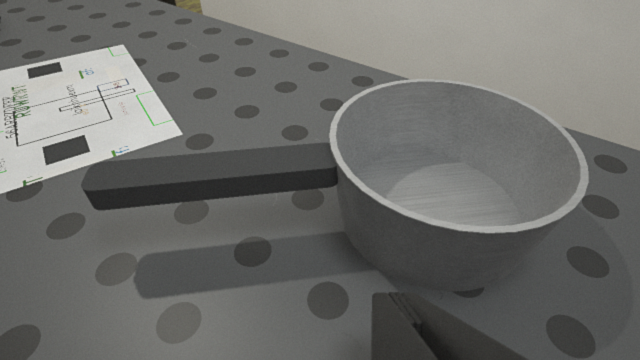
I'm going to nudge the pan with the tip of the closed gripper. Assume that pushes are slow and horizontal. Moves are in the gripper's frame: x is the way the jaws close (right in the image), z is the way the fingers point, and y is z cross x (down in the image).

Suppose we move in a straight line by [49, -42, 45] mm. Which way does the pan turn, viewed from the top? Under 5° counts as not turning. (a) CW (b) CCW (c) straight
b

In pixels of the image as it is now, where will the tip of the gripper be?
[469, 196]

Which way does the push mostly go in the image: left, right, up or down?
up

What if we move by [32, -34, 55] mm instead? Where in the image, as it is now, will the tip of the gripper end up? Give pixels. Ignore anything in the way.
[430, 210]

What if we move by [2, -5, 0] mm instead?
[398, 295]

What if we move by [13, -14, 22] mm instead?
[412, 261]

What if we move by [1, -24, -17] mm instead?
[407, 255]
